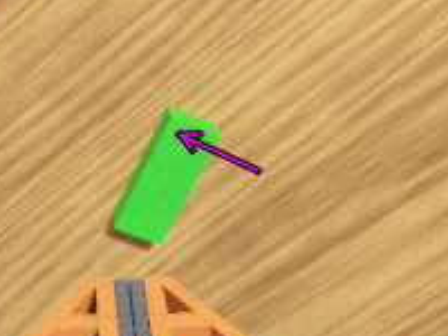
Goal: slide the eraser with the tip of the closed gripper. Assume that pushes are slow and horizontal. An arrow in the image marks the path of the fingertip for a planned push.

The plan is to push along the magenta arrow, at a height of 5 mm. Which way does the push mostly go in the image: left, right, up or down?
left

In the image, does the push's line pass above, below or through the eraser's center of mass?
Above it

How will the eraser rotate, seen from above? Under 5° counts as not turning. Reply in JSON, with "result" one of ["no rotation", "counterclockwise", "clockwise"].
{"result": "counterclockwise"}
